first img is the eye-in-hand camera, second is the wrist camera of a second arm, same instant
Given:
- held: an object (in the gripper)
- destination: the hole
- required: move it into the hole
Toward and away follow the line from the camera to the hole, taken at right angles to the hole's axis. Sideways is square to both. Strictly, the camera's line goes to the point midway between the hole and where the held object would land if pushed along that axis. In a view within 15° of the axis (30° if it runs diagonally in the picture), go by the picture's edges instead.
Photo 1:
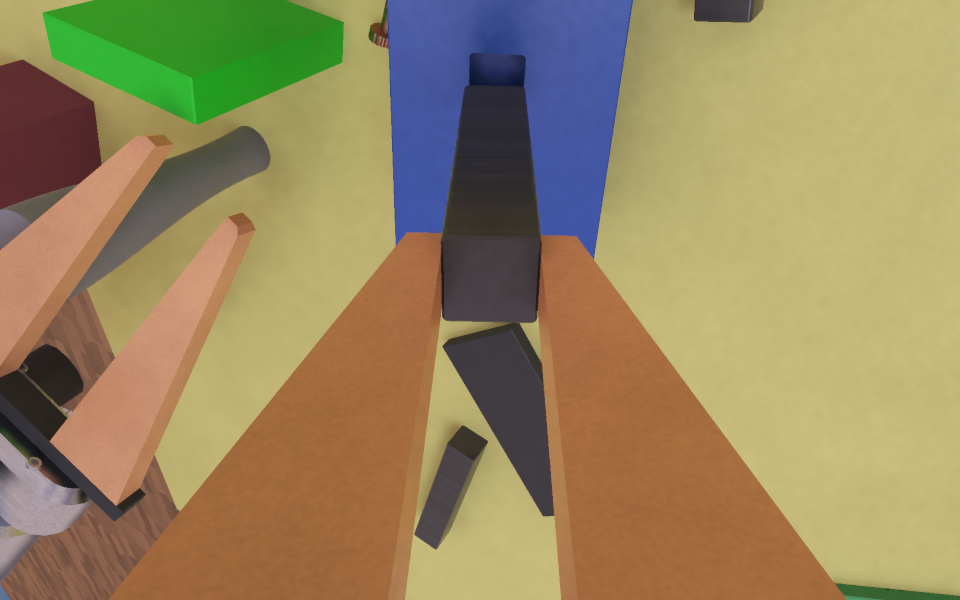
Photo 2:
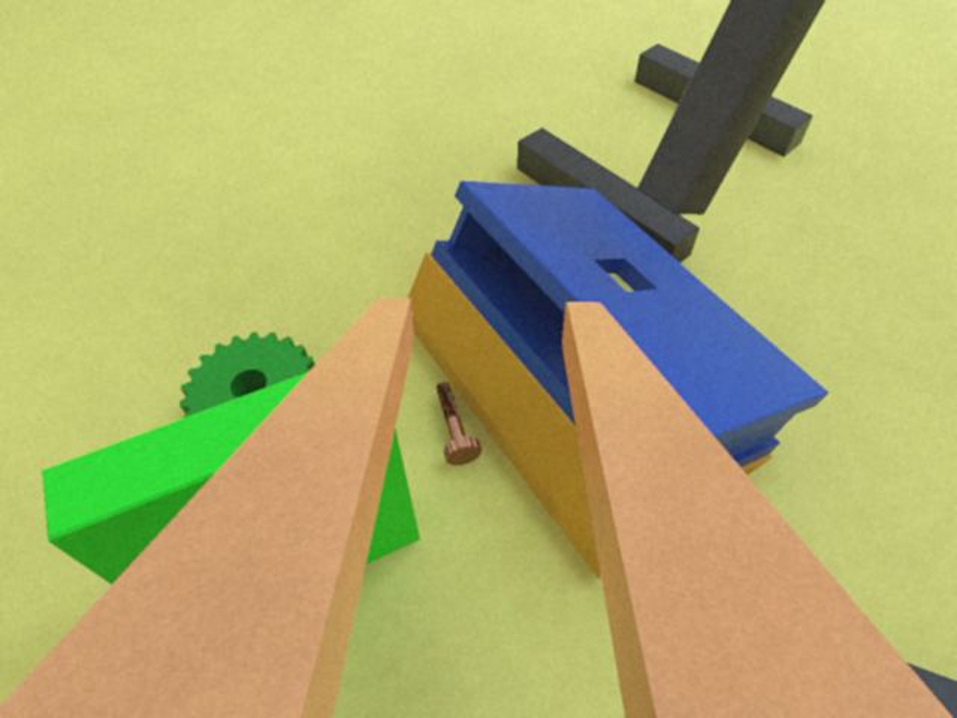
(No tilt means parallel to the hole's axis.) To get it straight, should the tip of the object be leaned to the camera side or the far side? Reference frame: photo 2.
Lean it 3° to the far side.
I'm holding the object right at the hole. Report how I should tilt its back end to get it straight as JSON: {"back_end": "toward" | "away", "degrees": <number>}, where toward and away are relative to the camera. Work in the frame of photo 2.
{"back_end": "toward", "degrees": 3}
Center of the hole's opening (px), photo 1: (496, 81)
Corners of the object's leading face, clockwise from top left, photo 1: (465, 86), (523, 87), (521, 143), (465, 142)
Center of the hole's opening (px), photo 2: (625, 274)
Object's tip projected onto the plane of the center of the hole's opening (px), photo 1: (496, 81)
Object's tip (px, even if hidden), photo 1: (494, 115)
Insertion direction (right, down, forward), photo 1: [0.04, -0.59, 0.81]
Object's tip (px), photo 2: (670, 202)
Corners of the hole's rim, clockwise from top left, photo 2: (592, 259), (624, 258), (658, 289), (627, 292)
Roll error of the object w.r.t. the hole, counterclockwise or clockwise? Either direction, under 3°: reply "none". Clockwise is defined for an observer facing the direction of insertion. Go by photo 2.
none
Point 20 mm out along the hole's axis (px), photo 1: (495, 107)
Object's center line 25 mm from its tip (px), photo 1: (493, 147)
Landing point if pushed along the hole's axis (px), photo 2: (625, 274)
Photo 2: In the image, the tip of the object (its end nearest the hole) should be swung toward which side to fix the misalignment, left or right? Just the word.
left
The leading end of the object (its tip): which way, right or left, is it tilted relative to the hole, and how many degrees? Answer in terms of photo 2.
Right, 4°
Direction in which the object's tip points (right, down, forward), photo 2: [-0.33, 0.78, 0.52]
